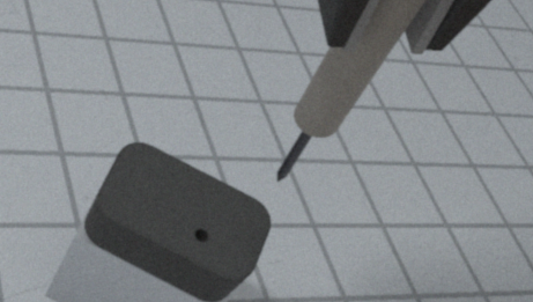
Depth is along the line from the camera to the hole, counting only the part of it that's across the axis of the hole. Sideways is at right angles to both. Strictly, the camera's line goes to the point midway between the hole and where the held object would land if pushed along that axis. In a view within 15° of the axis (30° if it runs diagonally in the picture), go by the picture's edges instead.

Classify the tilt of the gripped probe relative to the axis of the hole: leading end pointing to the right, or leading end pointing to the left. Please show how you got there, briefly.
Leading end at (277, 181)
50 mm back along its center line: (345, 72)
If it were straight, that would be at (372, 76)
The difference has a component of 23.9 px to the left
At about 4.74 px/mm, that's 23.9 / 4.74 = 5.0 mm
Its back end leans asin(5.0 / 50) = 6° that way, so its leading end points to the right
So: Right
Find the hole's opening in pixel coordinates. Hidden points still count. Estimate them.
(202, 234)
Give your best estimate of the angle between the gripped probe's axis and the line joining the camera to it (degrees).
33
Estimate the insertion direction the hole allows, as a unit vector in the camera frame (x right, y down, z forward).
[-0.17, 0.43, 0.89]
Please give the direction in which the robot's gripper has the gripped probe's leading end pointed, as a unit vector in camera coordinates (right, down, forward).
[-0.05, 0.45, 0.89]
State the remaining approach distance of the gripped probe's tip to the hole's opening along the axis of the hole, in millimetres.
44.8 mm
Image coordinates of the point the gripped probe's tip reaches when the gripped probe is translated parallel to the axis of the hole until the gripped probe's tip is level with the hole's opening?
(219, 244)
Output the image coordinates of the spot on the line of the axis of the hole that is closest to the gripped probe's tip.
(256, 169)
